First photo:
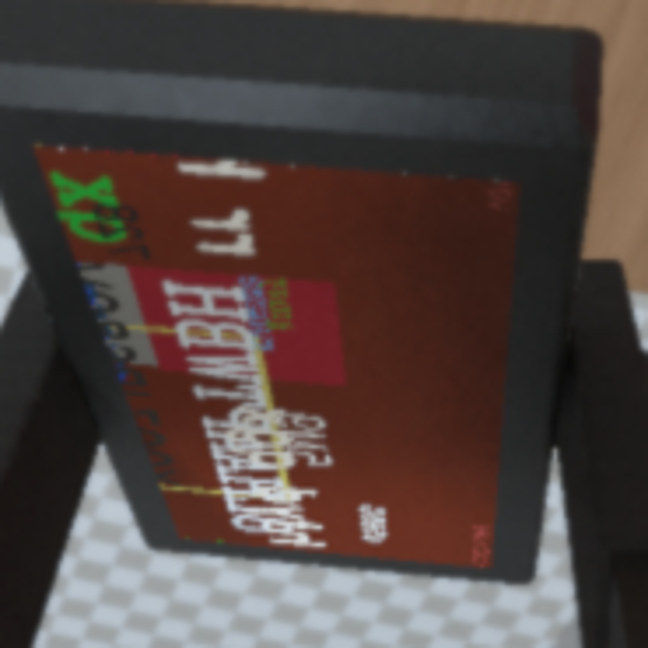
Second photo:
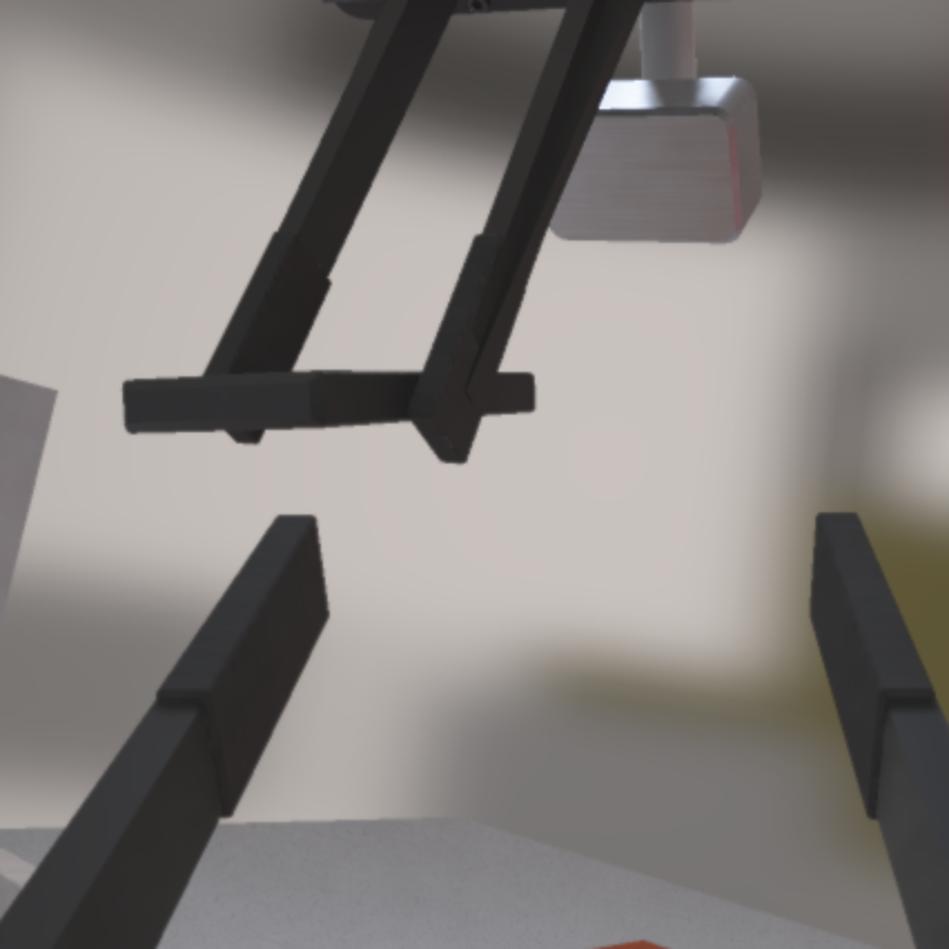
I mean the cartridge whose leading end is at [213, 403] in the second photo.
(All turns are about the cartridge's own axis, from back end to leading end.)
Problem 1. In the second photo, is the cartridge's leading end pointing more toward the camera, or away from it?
Toward
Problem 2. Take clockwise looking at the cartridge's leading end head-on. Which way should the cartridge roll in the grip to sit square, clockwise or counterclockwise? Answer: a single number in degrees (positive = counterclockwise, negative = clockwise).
-5.6
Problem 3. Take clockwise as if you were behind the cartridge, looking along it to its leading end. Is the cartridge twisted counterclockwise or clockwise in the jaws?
Clockwise
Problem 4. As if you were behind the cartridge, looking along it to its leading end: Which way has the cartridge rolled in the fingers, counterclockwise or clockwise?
Clockwise
